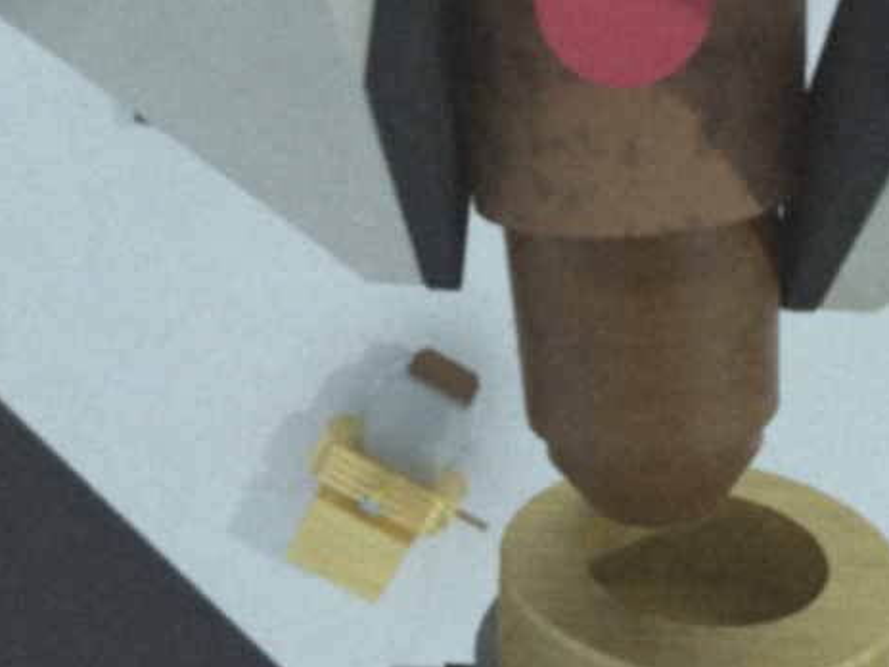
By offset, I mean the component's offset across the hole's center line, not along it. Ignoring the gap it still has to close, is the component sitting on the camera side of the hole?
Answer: No

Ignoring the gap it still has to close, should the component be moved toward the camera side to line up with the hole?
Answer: Yes

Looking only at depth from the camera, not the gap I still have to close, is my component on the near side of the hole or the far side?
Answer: It's on the far side.

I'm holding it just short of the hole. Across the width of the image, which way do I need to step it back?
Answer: To the right.

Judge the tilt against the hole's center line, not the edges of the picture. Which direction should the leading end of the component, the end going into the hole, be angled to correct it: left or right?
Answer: left

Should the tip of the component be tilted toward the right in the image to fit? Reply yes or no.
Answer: no

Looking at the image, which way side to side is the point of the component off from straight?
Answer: Right
